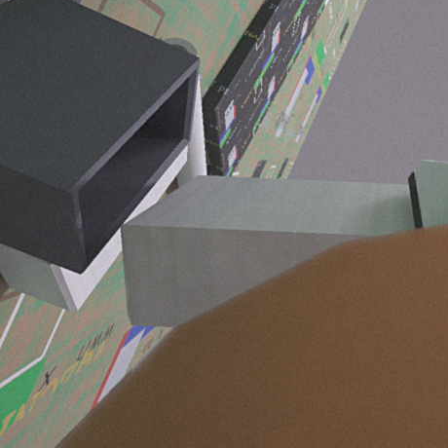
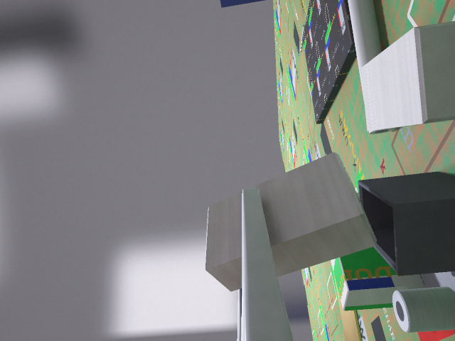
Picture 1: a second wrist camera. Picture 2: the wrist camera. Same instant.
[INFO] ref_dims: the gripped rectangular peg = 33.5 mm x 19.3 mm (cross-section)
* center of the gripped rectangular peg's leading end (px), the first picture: (163, 239)
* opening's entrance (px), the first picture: (145, 160)
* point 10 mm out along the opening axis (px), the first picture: (193, 180)
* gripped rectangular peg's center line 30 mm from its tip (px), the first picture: (307, 246)
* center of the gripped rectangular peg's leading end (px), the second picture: (356, 194)
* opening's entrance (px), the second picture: (375, 221)
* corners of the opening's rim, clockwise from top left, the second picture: (359, 186), (391, 209), (394, 266), (362, 231)
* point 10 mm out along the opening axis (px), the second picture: (349, 224)
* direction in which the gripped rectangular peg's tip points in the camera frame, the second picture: [0.86, -0.40, -0.33]
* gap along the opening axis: 8.2 mm
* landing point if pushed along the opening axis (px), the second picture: (379, 192)
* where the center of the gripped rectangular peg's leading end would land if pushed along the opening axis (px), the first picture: (125, 224)
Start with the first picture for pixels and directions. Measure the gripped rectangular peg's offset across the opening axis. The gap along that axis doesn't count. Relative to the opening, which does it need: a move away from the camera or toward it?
toward
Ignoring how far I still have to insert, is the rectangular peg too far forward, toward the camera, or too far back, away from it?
It's too far back.
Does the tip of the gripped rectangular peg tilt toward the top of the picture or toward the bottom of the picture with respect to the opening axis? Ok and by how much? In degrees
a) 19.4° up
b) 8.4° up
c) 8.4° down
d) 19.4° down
d
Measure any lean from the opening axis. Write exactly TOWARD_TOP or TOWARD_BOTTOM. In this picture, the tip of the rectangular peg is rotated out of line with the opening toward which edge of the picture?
TOWARD_BOTTOM
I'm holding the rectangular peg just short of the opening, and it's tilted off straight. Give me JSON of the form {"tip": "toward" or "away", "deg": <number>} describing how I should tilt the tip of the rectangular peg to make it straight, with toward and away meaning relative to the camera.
{"tip": "toward", "deg": 10.6}
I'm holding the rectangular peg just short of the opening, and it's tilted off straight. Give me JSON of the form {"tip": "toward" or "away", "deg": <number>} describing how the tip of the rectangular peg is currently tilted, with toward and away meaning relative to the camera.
{"tip": "away", "deg": 10.6}
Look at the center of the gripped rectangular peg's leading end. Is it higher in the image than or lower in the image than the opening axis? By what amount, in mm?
lower, 13.0 mm
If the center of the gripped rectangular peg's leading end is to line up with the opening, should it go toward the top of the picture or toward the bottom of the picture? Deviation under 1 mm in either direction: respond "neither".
up
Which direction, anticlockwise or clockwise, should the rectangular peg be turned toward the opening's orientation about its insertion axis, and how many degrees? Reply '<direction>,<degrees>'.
anticlockwise,31.3
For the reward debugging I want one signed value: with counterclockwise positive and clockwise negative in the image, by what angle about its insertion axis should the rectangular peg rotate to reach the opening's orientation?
31.3°
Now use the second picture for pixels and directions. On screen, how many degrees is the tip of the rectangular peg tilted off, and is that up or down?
14.4°, up
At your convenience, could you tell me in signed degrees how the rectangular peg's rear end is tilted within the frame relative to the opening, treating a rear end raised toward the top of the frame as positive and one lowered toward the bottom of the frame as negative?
-14.4°
